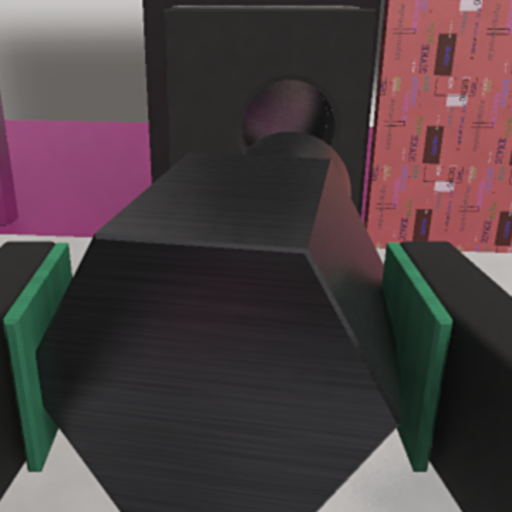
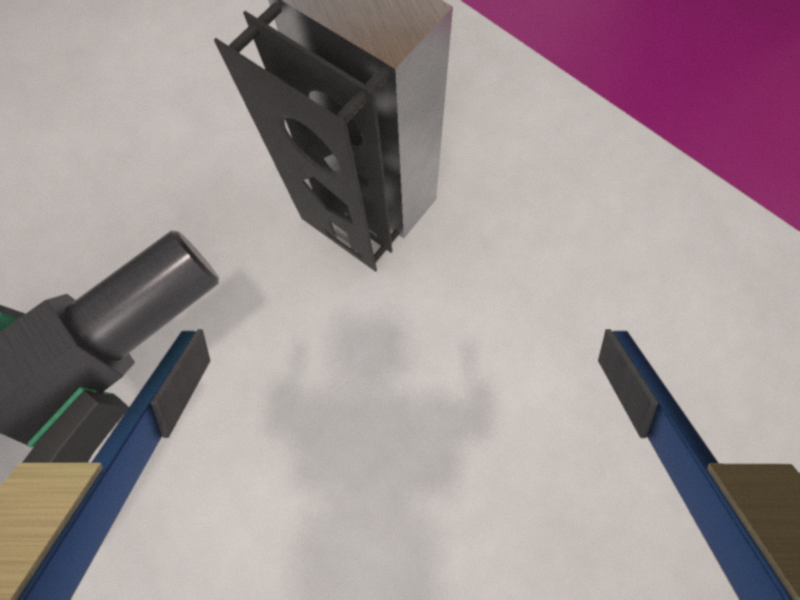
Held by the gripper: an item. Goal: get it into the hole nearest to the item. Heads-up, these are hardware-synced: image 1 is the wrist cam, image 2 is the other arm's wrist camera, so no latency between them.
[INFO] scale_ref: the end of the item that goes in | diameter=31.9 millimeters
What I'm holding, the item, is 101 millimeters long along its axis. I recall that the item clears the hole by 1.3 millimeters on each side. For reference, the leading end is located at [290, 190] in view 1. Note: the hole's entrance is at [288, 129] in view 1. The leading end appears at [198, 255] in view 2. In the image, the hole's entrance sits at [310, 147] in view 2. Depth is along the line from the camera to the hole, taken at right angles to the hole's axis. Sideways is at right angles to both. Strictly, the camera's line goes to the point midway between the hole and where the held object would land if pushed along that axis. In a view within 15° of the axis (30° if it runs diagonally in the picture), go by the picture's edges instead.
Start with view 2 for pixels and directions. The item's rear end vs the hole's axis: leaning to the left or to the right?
left
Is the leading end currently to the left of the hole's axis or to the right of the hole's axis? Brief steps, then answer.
Leading end at [198, 255], hole at [310, 147]
Gap along the axis ≈ 73.7 mm
Pushed straight in, it lands at [302, 144]
Its miss has a component of 7.4 px to the left
Scale that way ≈ 2.14 px/mm
Offset = 7.4 / 2.14 = 3.5 mm
Answer: left
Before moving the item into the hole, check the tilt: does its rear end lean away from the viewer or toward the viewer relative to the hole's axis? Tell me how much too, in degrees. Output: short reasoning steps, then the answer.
If it were straight, the item would be seen about 88° from end-on
It's seen about 95° from end-on
Its rear end leans 95 - 88 = 7° away from the viewer, so its leading end points toward the viewer
Answer: 7 deg away
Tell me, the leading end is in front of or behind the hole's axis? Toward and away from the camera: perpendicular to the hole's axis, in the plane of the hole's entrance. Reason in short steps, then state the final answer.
Leading end at [198, 255], hole at [310, 147]
Gap along the axis ≈ 73.7 mm
Pushed straight in, it lands at [302, 144]
Its miss has a component of 3.4 px away from the viewer
Scale that way ≈ 0.64 px/mm
Offset = 3.4 / 0.64 = 5.3 mm
Answer: behind
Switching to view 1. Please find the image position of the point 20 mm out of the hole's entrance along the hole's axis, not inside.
[293, 140]
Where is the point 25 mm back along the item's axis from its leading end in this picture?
[278, 219]
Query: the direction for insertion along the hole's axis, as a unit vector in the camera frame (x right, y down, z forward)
[0.00, -0.42, 0.91]
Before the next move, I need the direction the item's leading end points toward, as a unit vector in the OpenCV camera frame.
[0.20, -0.42, 0.89]
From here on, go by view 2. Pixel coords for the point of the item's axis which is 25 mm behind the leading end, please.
[153, 289]
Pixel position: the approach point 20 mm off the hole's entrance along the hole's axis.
[283, 176]
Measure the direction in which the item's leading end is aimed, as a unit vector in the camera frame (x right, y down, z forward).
[0.75, -0.63, 0.18]
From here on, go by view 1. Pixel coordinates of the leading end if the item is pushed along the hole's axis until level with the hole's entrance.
[272, 136]
